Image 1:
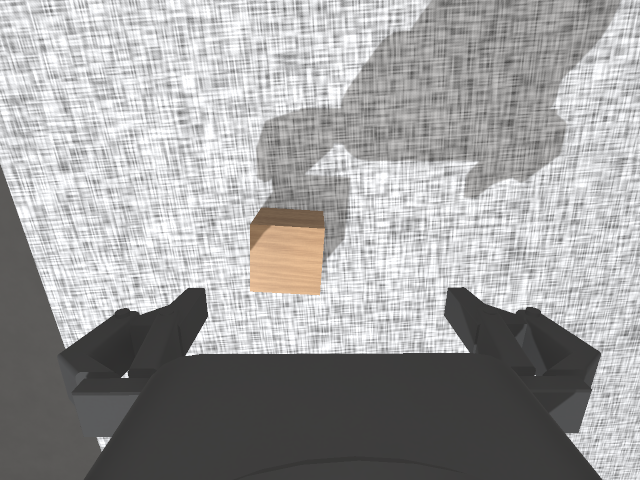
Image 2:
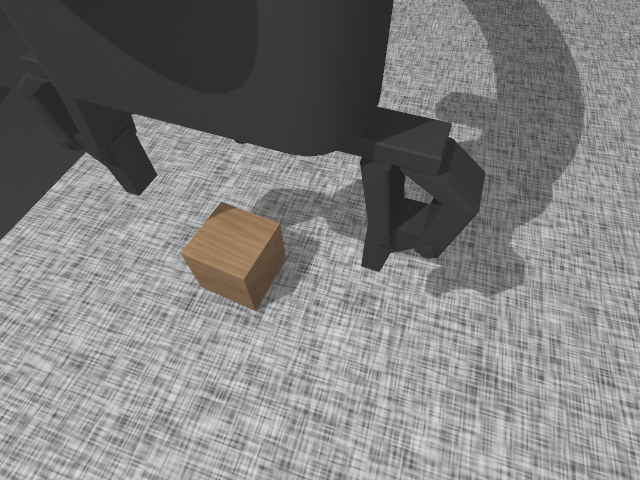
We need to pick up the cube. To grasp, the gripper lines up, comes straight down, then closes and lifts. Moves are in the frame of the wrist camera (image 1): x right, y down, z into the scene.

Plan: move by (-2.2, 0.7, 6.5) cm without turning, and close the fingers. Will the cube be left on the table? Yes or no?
Yes
